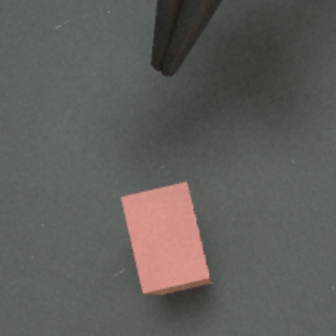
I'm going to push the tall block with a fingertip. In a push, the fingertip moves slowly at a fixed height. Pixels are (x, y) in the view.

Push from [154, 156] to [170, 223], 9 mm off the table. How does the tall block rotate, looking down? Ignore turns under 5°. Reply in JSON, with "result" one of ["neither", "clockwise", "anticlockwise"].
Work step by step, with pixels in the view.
In the view, it goes mostly down.
The center of mass is at [172, 245]. Projected to the push's height, it's at [176, 251].
The push's line passes through the center of mass.
Pushing down, through the center of mass, slides it with almost no turn.
Answer: {"result": "neither"}
